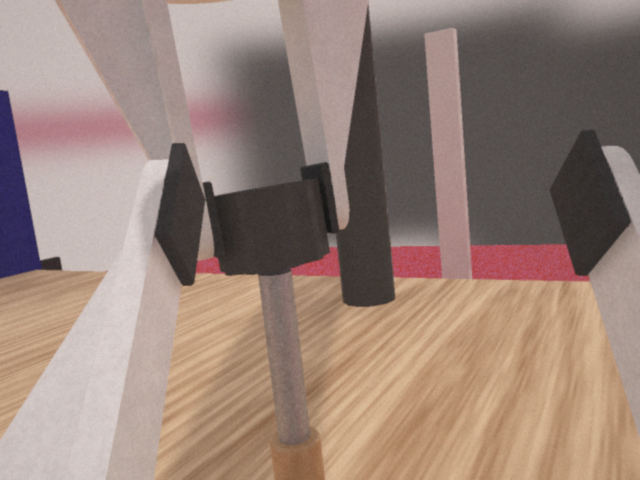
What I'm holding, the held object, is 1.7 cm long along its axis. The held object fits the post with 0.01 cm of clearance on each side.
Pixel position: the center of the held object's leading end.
(275, 261)

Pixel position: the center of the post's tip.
(274, 272)

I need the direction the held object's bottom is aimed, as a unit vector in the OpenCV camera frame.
[0.17, 0.98, 0.13]

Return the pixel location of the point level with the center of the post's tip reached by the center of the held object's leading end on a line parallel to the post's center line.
(277, 273)

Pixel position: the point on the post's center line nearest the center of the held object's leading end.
(273, 260)

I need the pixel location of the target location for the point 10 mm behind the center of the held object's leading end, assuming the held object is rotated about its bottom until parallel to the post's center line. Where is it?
(270, 218)

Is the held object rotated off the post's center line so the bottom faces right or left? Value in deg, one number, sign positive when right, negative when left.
3.4

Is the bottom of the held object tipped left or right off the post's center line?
Right

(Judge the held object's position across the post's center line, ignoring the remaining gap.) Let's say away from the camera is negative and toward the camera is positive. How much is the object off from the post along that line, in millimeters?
+1.8 mm
